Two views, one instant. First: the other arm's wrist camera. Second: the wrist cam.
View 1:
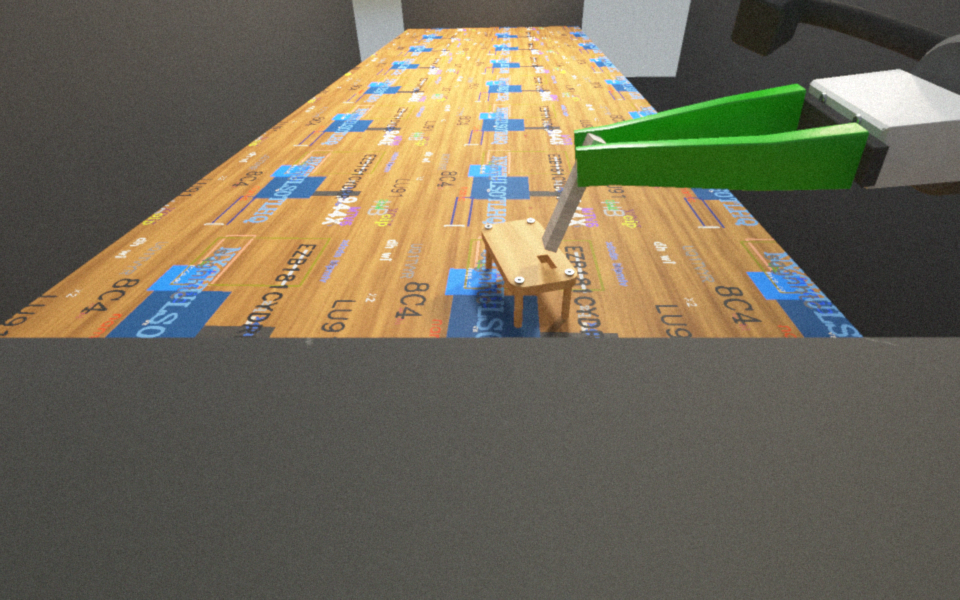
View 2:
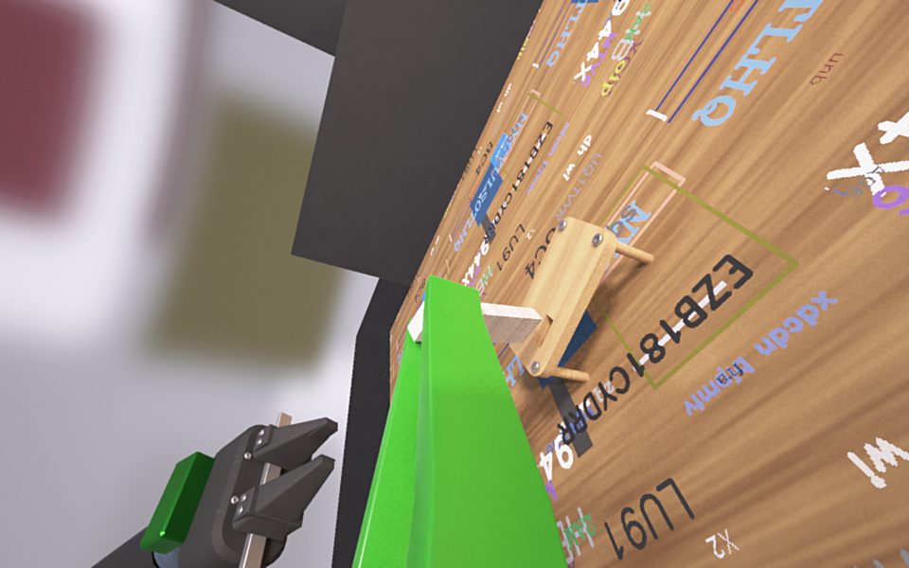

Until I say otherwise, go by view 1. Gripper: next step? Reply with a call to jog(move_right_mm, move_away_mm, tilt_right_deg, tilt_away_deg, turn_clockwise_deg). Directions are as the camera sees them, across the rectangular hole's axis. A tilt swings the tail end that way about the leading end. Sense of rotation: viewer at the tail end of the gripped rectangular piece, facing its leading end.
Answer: jog(-0.5, -1.6, -19, -9, -16)
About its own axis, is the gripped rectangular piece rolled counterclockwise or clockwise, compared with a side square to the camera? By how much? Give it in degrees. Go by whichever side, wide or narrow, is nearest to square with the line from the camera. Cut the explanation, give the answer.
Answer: 16° counterclockwise
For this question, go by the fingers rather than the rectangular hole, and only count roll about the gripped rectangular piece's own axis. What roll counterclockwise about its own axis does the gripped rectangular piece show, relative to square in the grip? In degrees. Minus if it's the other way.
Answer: 2
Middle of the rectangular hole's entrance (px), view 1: (546, 261)
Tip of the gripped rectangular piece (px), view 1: (548, 245)
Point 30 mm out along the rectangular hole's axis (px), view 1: (549, 216)
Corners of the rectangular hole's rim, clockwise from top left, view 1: (536, 255), (547, 254), (557, 268), (545, 269)
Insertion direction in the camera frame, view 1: [0.02, 0.81, 0.58]
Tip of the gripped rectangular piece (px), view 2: (528, 326)
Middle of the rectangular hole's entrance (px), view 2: (543, 331)
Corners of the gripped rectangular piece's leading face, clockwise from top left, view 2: (533, 308), (542, 319), (522, 342), (514, 332)
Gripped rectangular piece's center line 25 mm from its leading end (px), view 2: (493, 323)
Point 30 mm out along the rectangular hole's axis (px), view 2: (492, 318)
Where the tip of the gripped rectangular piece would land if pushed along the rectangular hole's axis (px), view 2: (545, 330)
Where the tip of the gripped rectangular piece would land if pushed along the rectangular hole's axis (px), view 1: (547, 260)
